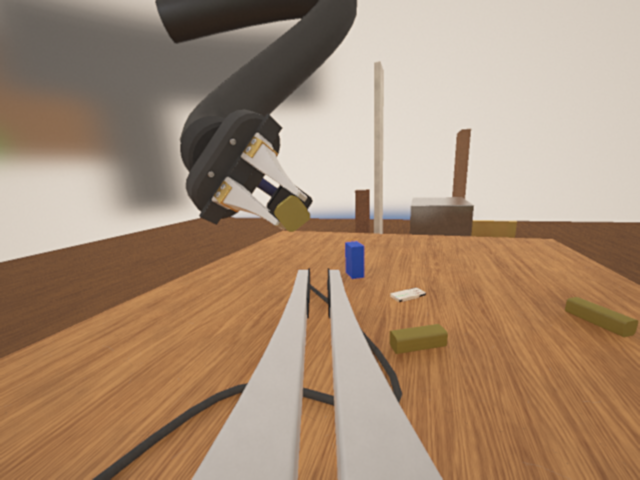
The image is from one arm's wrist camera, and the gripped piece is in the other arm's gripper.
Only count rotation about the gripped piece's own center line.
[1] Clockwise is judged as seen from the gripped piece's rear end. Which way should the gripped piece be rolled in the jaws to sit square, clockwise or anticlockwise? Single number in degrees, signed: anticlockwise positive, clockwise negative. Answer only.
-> -17

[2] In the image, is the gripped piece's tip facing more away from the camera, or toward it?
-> toward
